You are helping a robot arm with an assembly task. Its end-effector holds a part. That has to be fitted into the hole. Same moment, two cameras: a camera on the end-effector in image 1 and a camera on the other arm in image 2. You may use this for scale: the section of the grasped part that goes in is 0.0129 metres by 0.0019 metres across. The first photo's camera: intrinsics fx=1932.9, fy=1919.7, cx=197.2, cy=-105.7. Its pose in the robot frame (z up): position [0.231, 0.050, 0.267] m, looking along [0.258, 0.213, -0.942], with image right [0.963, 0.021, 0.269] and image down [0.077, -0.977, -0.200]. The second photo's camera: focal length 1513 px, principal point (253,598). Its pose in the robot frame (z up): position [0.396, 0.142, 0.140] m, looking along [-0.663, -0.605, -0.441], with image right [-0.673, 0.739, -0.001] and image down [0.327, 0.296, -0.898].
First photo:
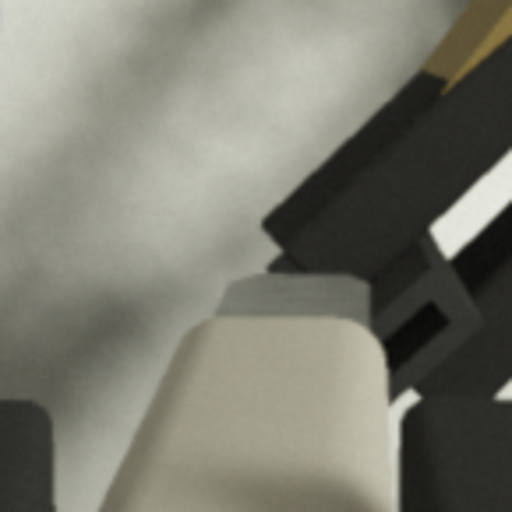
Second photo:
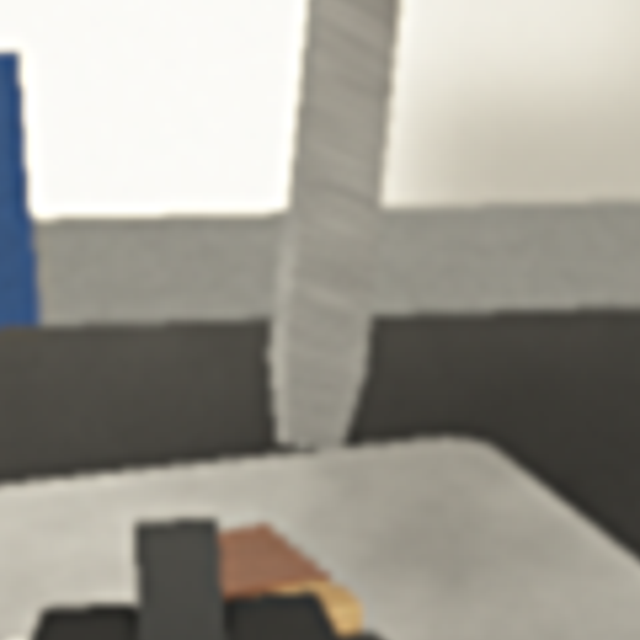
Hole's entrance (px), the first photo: (387,357)
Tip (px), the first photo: (301,279)
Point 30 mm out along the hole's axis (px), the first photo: (430,471)
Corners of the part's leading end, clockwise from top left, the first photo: (255,274), (347,274), (347,284), (255,283)
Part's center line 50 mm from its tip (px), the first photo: (278,395)
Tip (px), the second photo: (310,447)
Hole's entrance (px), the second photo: (175,521)
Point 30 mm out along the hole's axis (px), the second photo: (155,204)
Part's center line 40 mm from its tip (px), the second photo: (353,24)
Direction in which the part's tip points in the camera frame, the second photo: [-0.10, 0.99, 0.07]
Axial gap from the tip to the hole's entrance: 6 mm
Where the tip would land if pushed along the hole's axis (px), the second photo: (314,512)
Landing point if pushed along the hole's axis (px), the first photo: (296,261)
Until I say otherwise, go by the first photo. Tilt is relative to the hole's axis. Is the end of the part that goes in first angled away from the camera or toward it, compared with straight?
away
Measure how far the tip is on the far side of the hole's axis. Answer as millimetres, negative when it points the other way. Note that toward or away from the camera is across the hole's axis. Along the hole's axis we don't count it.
-12
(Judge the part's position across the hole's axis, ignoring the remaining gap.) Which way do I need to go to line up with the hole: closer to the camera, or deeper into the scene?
Deeper into the scene.
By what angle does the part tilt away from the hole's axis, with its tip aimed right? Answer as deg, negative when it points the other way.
+4
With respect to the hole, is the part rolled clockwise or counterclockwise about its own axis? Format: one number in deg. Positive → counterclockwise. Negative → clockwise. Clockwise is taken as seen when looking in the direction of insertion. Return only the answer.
-42
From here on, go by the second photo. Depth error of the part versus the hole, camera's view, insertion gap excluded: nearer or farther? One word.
farther
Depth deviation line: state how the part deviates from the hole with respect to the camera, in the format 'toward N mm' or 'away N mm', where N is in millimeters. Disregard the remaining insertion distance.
away 1 mm
